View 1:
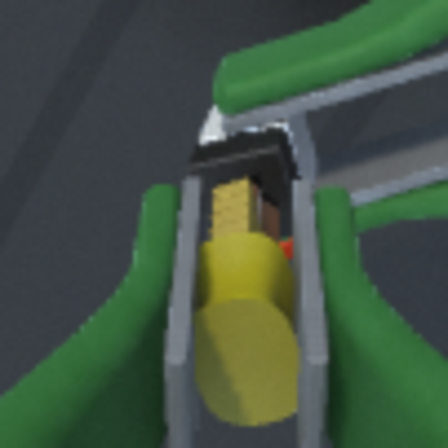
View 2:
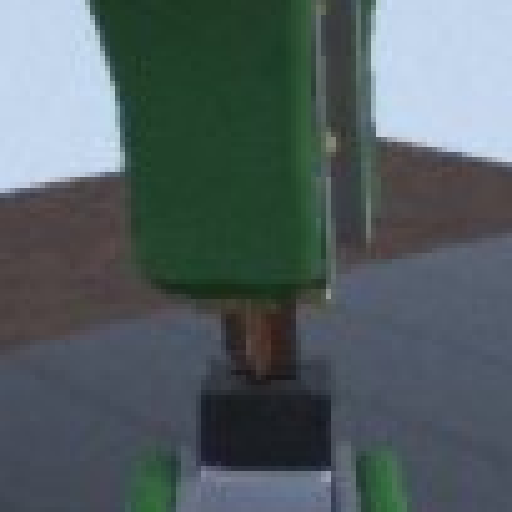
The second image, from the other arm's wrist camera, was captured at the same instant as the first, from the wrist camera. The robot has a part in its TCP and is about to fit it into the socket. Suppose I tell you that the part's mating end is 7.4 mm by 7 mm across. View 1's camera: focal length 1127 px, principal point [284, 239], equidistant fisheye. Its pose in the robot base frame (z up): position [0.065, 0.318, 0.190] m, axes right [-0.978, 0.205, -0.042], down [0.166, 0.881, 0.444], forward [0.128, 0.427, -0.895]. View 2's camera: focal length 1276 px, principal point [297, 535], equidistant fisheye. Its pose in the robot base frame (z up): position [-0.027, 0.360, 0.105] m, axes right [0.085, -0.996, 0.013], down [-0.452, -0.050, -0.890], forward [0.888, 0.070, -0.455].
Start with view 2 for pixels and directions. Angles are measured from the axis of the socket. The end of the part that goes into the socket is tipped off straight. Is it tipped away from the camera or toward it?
away
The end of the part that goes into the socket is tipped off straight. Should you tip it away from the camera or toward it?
toward
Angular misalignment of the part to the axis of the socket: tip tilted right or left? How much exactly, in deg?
Right, 5°
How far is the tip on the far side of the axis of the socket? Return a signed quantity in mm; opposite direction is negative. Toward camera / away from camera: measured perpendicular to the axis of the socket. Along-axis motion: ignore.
-0.1
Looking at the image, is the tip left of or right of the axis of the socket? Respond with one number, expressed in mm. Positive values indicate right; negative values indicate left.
-0.1
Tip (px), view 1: [247, 203]
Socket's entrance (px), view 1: [246, 201]
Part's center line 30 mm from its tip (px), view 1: [246, 342]
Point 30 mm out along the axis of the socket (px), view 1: [209, 327]
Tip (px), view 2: [267, 368]
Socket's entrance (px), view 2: [268, 373]
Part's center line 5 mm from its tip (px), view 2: [263, 318]
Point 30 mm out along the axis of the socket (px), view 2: [270, 51]
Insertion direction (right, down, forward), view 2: [-0.01, 0.91, 0.41]
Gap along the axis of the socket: 0.5 mm
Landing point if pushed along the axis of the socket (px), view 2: [267, 373]
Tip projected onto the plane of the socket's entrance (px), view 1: [247, 201]
